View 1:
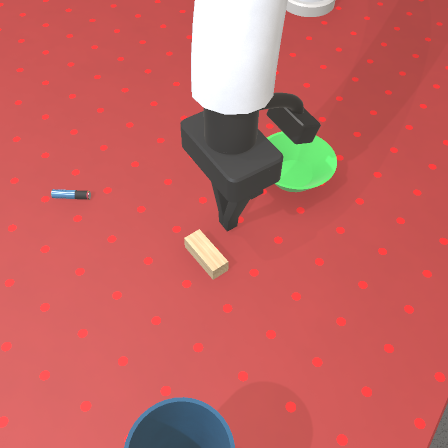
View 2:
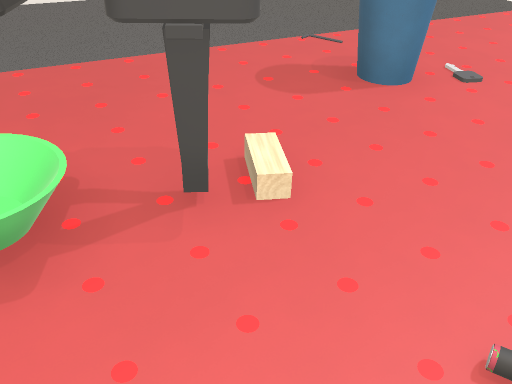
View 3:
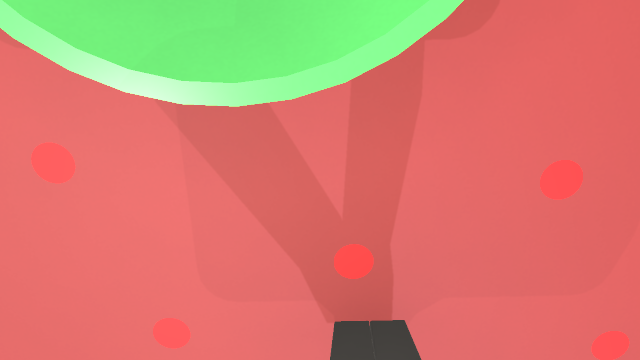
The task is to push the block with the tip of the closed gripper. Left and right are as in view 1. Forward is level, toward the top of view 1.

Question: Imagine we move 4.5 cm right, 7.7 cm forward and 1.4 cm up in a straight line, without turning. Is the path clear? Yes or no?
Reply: No
